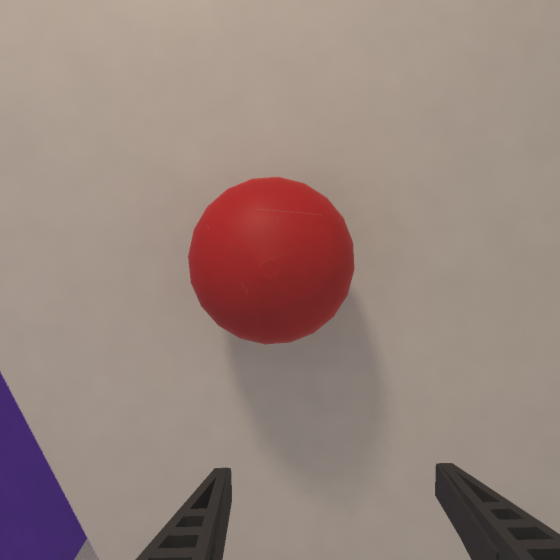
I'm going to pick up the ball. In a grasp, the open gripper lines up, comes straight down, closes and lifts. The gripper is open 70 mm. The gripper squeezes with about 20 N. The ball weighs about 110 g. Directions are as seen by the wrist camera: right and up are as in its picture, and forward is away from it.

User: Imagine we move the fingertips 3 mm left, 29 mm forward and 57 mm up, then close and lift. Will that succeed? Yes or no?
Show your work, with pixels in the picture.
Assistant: Open fingertips: (232, 310) and (401, 307)
Their height above the table: 44 mm
Way in: a finger hits the ball at (226, 306).
Answer: No
